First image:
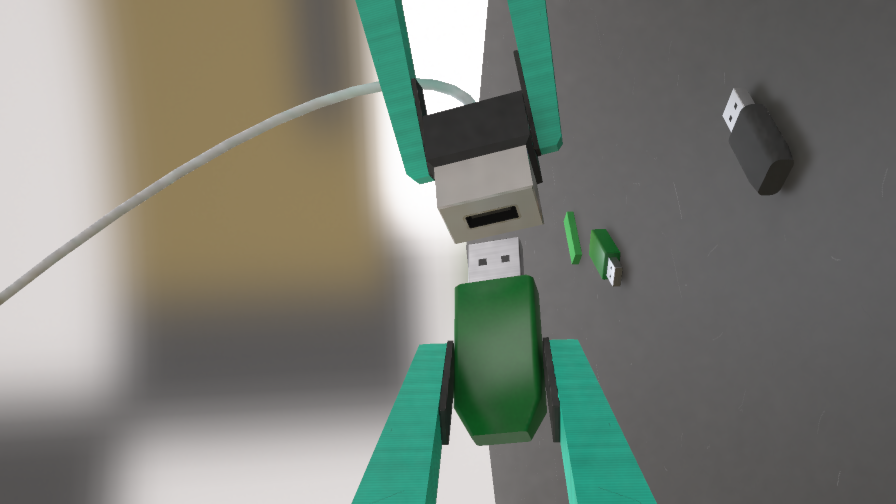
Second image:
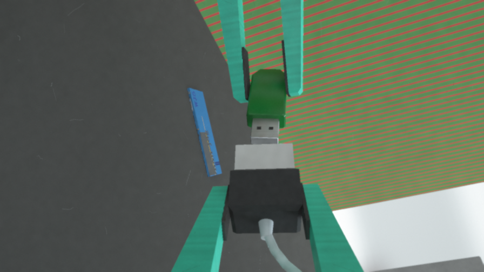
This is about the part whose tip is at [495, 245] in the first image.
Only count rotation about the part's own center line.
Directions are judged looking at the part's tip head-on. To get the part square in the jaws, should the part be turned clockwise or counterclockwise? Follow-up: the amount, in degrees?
counterclockwise, 11.1°
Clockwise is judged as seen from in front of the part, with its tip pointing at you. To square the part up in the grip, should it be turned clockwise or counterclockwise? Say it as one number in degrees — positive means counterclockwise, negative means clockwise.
11.1
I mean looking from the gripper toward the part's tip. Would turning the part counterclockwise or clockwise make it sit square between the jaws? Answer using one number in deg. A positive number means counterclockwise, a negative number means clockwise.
-11.1
